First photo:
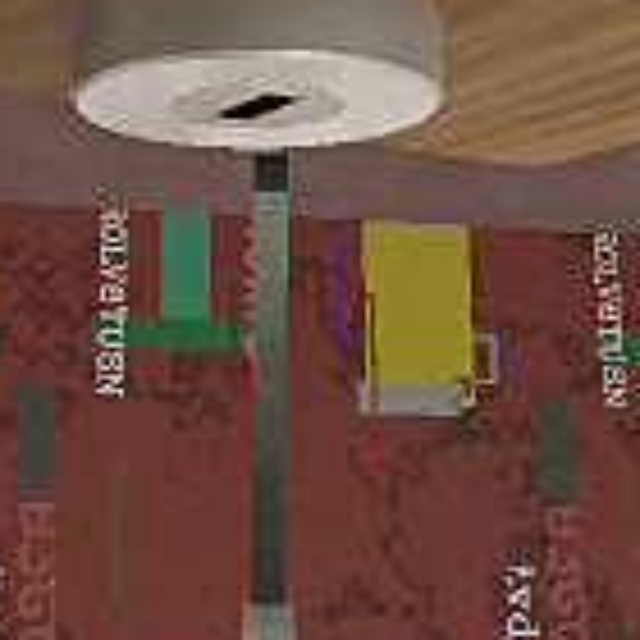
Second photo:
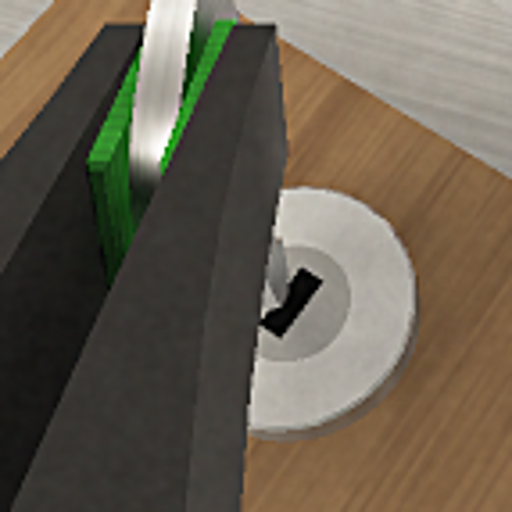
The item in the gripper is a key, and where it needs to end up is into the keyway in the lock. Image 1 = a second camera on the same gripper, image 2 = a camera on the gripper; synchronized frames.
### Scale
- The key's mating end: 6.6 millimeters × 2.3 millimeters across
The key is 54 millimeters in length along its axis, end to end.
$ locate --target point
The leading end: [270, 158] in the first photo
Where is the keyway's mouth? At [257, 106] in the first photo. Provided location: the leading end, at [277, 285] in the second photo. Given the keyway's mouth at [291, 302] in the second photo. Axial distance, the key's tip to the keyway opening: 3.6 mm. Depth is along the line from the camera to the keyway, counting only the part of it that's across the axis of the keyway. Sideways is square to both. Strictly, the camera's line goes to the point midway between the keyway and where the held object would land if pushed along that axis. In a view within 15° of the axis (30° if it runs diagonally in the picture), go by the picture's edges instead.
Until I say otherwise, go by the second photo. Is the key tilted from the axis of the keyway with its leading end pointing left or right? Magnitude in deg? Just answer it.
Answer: 1° left
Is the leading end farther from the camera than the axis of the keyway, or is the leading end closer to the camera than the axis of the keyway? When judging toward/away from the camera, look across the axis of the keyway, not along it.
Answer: Farther
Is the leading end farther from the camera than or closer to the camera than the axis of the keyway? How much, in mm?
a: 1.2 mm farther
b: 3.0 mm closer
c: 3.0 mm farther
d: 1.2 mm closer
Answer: a
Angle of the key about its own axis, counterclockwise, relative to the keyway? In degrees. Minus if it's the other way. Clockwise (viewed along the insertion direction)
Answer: 33
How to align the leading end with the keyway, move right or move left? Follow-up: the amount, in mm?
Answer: 0.3 mm right
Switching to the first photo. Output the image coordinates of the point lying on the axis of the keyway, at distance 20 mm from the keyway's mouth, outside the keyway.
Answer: [258, 392]
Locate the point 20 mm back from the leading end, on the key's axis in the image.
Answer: [269, 447]
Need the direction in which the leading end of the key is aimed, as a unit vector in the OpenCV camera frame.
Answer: [0.01, -0.96, 0.29]
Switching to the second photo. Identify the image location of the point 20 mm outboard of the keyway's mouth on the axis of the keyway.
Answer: [257, 246]
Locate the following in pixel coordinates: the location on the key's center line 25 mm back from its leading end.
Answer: [234, 203]
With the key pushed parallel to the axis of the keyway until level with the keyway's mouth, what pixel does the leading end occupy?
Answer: [283, 295]
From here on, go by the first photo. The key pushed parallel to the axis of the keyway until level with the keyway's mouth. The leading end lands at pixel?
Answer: [270, 109]
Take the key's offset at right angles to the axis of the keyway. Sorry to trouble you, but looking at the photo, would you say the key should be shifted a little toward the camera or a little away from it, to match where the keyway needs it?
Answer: toward
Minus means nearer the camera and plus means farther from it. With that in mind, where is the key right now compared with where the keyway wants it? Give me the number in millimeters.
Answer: +0.8 mm
